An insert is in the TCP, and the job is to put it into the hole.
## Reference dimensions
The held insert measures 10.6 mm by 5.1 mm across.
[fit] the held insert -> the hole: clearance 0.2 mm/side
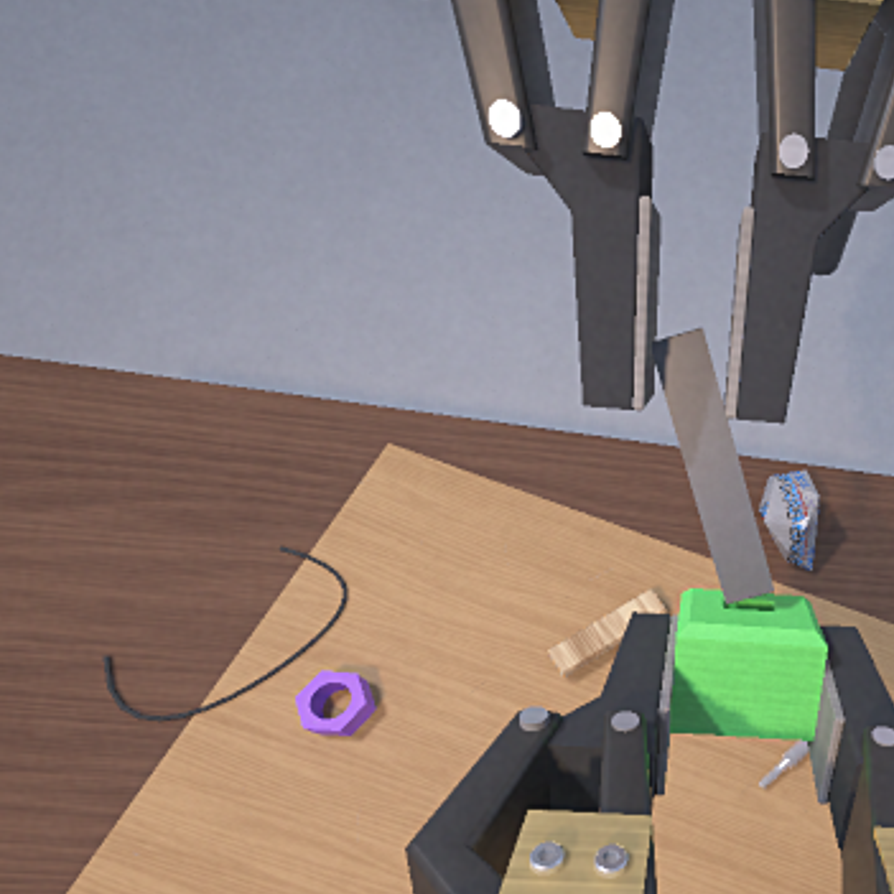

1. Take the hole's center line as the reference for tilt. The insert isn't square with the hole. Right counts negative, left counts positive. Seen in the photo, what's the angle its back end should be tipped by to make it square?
-21°
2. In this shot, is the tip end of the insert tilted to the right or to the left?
It's tilted to the right.
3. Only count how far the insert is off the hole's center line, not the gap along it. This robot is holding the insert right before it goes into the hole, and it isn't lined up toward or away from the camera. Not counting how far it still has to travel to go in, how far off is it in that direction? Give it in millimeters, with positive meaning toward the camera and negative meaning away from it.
+2.2 mm
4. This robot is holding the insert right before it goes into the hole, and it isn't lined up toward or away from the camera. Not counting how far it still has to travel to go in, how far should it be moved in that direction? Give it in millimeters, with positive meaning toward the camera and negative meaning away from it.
-2.2 mm
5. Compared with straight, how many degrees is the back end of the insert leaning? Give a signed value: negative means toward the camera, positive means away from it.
+4°
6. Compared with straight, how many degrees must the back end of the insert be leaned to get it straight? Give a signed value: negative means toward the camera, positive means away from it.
-4°
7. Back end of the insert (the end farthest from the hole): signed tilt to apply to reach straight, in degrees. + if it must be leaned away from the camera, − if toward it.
-4°
